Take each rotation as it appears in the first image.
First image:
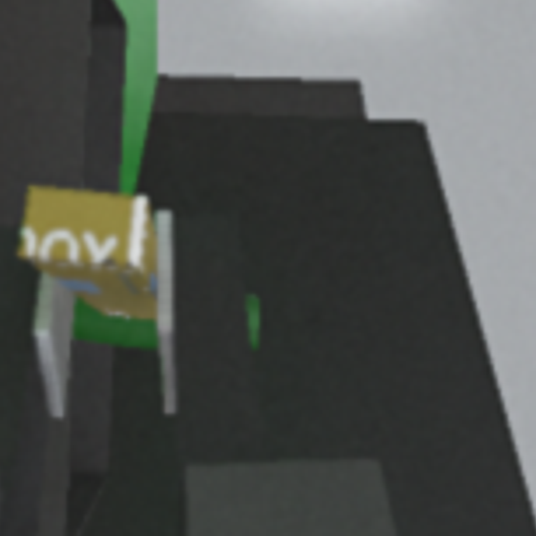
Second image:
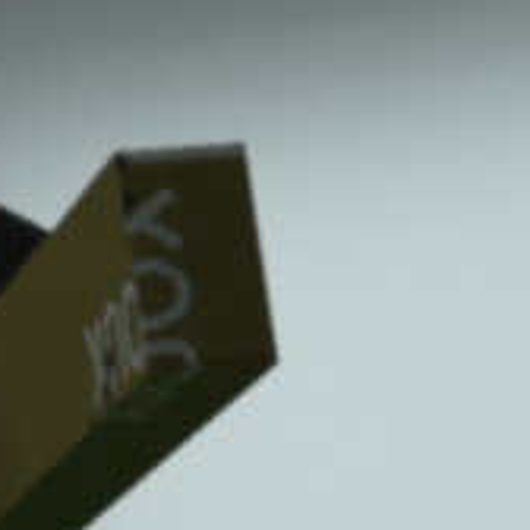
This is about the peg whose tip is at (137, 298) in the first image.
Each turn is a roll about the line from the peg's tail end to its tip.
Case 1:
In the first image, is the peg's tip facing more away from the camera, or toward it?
away
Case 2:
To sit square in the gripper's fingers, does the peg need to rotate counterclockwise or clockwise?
counterclockwise
